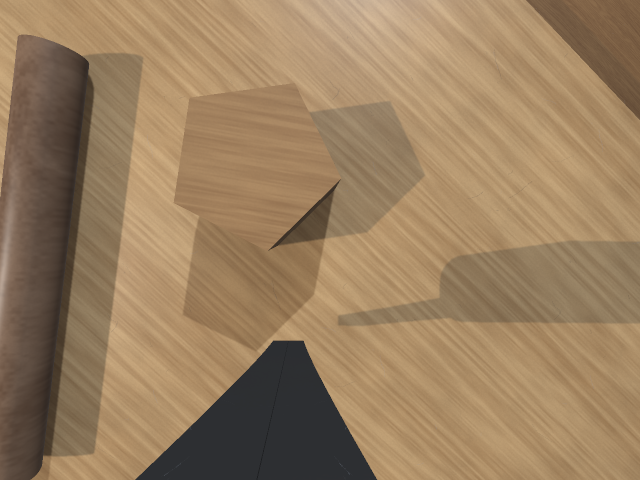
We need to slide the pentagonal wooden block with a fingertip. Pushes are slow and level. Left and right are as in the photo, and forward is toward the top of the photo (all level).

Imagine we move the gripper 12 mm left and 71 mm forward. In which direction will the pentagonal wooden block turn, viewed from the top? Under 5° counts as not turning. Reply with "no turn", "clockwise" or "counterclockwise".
no turn

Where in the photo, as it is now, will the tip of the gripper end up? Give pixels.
(262, 190)

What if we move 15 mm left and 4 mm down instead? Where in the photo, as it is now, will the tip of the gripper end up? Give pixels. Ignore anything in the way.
(256, 342)

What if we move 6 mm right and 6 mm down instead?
(302, 340)
